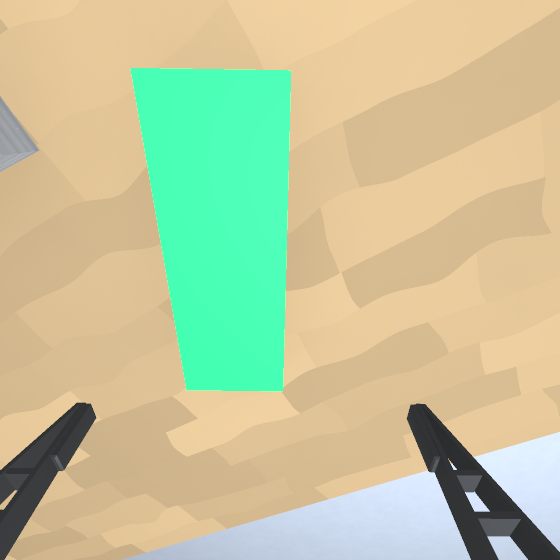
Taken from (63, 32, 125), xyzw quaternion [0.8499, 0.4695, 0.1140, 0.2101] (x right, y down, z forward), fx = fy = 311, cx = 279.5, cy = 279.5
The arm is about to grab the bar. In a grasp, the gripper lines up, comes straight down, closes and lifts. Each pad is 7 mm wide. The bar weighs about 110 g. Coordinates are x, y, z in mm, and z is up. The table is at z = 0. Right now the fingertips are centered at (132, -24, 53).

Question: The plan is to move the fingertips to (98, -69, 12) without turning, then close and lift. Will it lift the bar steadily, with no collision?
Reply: No.
